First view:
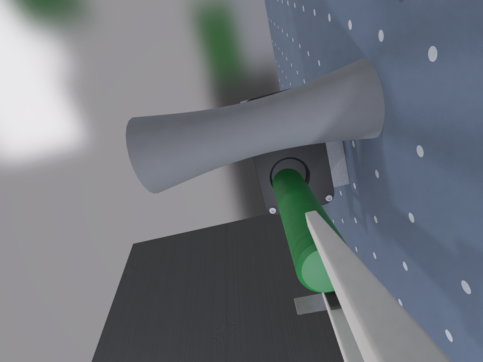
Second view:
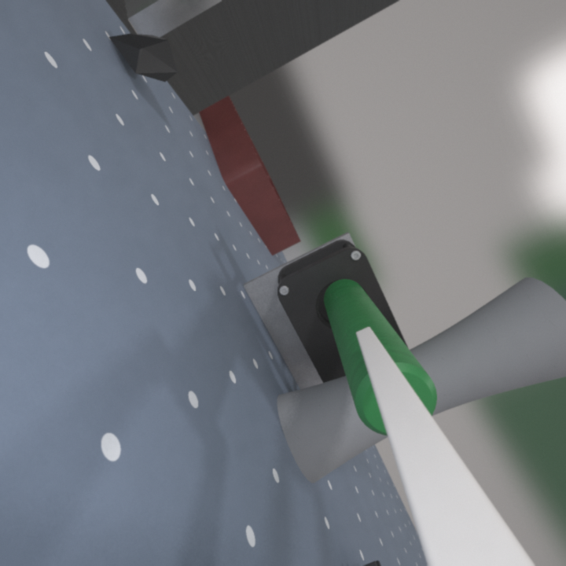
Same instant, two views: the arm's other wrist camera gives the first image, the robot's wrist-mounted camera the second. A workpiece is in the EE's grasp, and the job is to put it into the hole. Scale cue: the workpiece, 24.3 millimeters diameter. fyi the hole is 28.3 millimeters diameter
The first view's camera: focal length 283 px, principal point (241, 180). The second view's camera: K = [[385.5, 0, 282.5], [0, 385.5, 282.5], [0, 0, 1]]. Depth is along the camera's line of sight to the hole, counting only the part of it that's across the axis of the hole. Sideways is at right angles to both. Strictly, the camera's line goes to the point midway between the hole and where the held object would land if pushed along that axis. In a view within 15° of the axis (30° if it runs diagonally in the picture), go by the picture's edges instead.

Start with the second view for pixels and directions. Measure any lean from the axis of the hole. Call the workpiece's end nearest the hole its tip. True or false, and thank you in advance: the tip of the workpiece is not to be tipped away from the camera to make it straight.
True
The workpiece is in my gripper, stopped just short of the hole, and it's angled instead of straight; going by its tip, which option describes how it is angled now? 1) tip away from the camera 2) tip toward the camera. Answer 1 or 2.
1
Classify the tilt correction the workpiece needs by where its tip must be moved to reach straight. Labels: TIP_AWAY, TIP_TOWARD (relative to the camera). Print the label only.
TIP_TOWARD
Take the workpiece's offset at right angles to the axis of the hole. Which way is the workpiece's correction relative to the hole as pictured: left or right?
Left
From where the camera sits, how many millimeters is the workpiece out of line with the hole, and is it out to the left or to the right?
3 mm, to the right
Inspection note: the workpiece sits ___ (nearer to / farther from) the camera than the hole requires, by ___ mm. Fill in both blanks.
Nearer to, 4 mm
